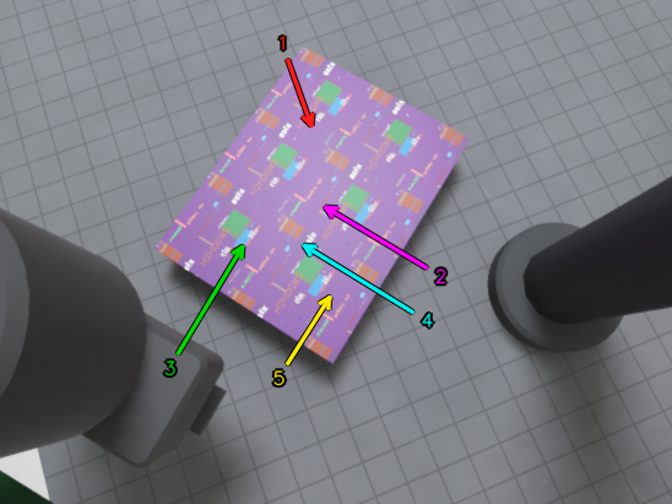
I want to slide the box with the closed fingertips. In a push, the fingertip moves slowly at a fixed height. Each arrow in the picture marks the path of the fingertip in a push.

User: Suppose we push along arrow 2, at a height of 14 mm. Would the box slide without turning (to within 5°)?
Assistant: Yes
